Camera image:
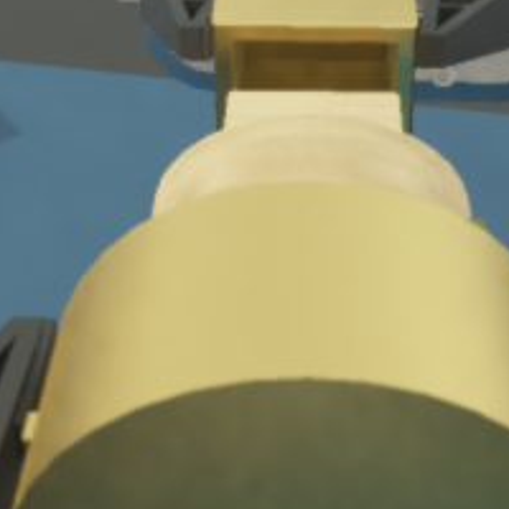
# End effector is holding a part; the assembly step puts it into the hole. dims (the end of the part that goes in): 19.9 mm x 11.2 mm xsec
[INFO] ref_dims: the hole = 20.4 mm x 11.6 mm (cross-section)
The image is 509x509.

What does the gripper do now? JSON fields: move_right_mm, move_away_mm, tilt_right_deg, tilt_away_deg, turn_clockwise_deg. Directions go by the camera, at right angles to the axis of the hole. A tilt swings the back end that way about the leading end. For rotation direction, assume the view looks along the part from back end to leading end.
{"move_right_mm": 0.0, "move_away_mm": 0.0, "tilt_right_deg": 0, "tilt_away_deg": 0, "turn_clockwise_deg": 0}
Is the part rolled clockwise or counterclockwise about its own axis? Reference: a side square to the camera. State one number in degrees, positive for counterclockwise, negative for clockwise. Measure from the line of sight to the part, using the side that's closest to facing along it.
0
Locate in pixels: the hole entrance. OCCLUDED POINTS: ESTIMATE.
[314, 83]
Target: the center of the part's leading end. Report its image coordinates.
[313, 131]
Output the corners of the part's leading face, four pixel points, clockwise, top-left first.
[233, 90], [393, 93], [390, 169], [236, 167]
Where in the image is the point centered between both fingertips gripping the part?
[306, 339]
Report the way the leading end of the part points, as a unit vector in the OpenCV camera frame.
[-0.01, -0.60, 0.80]
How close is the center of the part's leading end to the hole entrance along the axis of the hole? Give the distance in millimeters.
11.8 mm
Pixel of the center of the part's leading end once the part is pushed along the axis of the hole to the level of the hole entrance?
[314, 84]
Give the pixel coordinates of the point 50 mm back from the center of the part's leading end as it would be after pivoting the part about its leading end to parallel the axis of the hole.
[309, 412]
